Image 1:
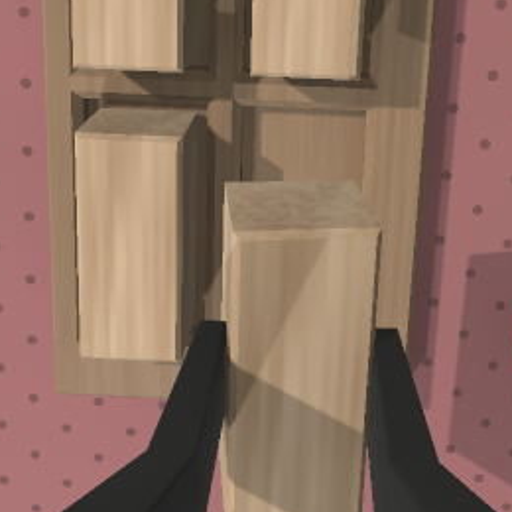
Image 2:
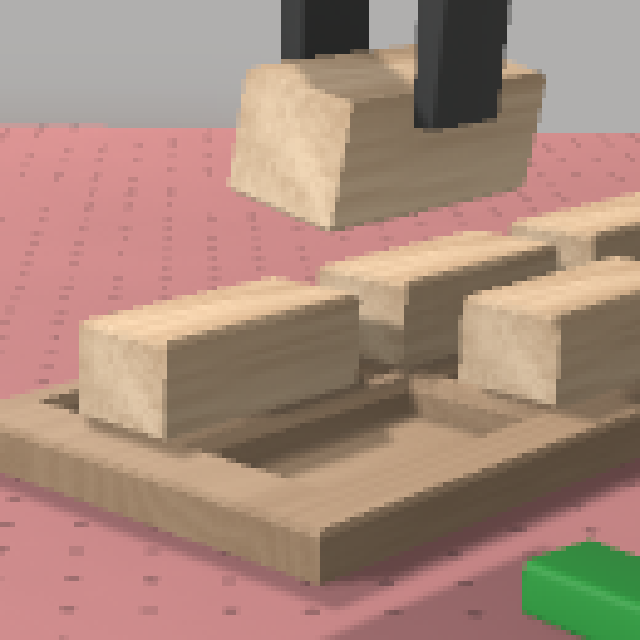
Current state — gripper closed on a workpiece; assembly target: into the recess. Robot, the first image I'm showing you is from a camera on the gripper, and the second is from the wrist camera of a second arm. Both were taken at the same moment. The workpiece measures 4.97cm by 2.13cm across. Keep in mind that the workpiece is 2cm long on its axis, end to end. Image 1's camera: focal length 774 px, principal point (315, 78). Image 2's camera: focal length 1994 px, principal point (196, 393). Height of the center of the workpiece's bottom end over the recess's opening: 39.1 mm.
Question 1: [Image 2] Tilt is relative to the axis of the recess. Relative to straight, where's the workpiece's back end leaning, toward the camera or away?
It's leaning toward the camera.
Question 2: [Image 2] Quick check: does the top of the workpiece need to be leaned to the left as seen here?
Yes.
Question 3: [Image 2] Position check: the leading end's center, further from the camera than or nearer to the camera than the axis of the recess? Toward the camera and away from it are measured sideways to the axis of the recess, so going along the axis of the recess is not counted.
further
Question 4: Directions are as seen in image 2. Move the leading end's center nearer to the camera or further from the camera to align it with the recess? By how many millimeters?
nearer, 2.6 mm
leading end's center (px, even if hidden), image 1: (283, 315)
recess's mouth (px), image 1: (299, 231)
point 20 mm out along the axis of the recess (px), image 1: (296, 273)
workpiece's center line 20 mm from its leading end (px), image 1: (302, 387)
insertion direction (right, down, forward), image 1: [0.00, -0.22, 0.97]
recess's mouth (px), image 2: (372, 427)
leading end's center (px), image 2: (380, 191)
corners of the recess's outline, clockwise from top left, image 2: (198, 444), (411, 379), (536, 411), (325, 484)
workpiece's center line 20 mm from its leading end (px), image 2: (402, 71)
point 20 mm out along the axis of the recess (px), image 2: (377, 310)
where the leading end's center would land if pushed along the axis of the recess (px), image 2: (371, 422)
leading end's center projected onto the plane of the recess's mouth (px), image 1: (291, 223)
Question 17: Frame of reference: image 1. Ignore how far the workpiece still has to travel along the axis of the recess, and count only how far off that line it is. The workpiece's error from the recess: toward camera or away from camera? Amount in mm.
Toward camera, 1.8 mm.
